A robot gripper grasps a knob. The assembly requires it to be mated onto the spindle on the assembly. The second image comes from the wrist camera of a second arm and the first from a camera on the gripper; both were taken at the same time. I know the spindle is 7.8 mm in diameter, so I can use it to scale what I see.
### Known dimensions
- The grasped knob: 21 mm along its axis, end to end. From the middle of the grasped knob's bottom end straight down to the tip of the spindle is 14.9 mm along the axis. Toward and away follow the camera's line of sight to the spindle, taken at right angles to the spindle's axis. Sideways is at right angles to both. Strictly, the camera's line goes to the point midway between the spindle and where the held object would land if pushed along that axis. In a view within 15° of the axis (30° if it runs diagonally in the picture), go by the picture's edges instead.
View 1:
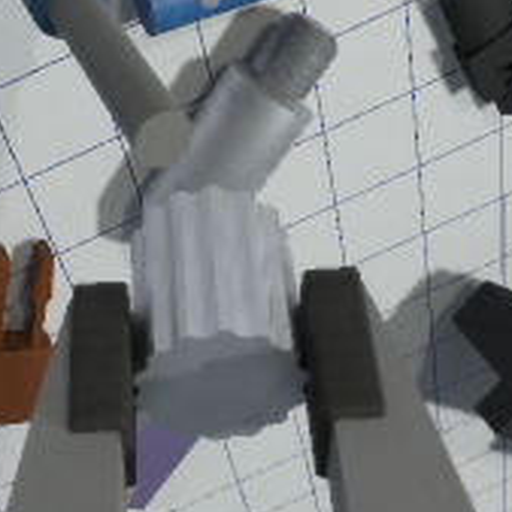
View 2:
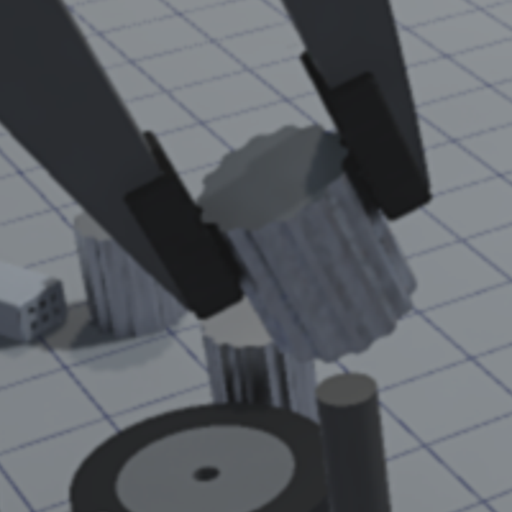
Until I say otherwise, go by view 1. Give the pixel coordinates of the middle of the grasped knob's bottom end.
(209, 247)

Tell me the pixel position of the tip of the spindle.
(163, 140)

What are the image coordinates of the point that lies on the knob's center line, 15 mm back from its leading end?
(216, 343)

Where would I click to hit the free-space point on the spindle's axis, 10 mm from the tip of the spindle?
(193, 183)

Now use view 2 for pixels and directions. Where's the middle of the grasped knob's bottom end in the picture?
(344, 308)

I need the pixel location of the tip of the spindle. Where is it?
(346, 388)

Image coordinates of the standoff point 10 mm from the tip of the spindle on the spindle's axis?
(338, 320)

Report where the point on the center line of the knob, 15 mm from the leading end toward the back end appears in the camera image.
(294, 217)

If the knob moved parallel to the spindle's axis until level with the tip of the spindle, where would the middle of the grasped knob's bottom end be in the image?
(357, 411)

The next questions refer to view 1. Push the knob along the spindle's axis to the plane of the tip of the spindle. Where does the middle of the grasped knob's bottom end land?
(165, 179)

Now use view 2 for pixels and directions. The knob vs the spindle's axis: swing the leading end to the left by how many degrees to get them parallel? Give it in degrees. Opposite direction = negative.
+17

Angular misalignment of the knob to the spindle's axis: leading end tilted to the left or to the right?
Right

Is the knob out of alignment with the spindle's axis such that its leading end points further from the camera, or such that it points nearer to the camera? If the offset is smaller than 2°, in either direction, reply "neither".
Further

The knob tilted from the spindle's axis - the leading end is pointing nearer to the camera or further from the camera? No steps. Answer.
Further

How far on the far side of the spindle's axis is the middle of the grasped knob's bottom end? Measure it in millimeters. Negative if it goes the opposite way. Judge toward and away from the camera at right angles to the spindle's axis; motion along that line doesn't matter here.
-5.7

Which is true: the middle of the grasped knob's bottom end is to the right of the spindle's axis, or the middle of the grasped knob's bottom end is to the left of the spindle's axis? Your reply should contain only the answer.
Right

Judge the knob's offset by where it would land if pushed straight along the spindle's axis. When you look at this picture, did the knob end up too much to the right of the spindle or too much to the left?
right

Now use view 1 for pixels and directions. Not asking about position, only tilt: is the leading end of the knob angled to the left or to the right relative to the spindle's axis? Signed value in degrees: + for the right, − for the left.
+19
